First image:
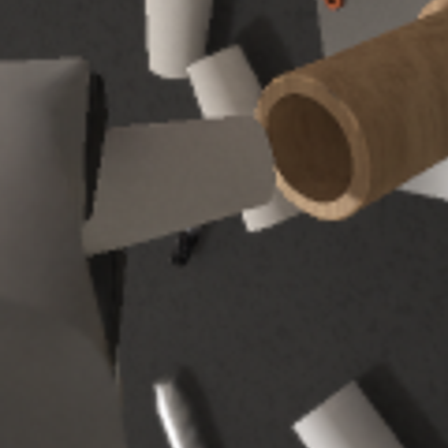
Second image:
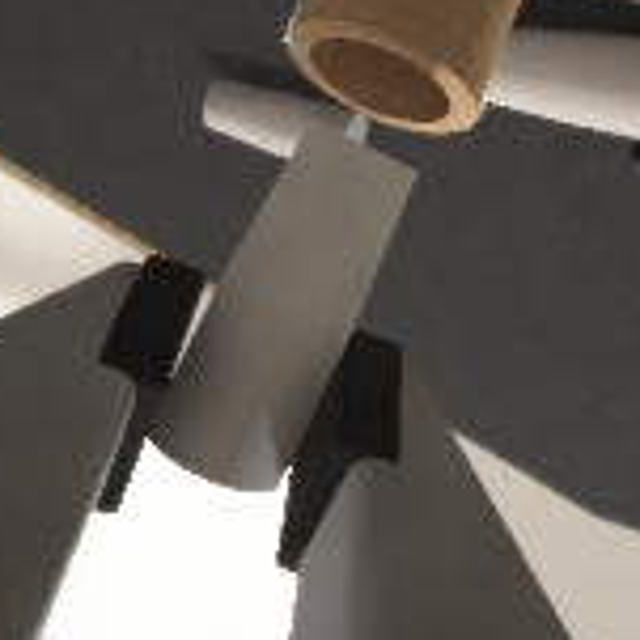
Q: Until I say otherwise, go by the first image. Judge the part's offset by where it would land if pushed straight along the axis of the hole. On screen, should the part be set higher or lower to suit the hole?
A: lower

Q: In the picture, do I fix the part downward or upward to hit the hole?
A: Fix it downward in the picture.

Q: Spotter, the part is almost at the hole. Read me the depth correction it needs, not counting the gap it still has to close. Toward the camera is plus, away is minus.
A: +4.3 mm

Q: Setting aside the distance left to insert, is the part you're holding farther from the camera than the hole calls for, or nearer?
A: Farther

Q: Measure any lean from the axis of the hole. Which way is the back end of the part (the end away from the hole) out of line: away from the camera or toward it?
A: Away from the camera

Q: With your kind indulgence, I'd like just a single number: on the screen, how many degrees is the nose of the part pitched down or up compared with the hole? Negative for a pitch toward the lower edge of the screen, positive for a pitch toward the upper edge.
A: -13.6°
